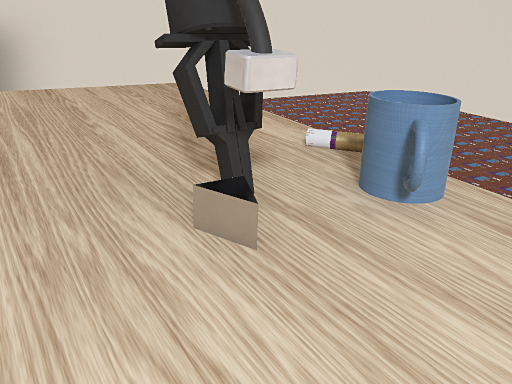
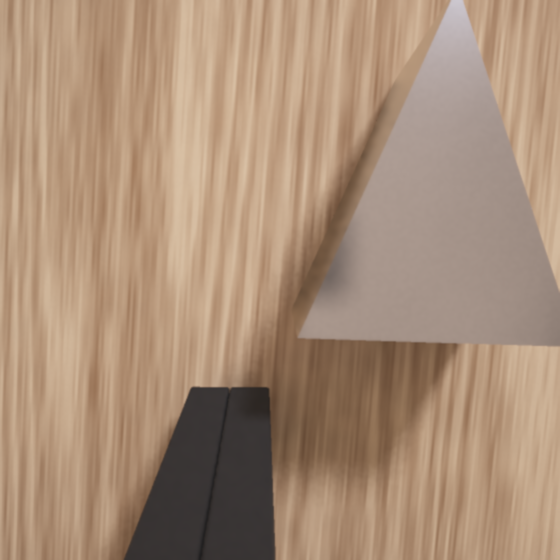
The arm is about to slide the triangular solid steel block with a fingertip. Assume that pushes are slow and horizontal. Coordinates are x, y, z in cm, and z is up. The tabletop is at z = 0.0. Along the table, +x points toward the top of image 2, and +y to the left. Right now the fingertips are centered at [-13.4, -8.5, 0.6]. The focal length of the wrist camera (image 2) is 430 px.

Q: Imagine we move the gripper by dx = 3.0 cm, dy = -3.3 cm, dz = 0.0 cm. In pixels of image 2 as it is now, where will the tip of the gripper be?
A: [387, 287]

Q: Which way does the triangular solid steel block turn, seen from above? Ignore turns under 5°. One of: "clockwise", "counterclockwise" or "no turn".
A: no turn

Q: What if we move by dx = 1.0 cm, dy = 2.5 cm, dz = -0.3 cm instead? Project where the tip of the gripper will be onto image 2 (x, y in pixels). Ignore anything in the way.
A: [117, 379]
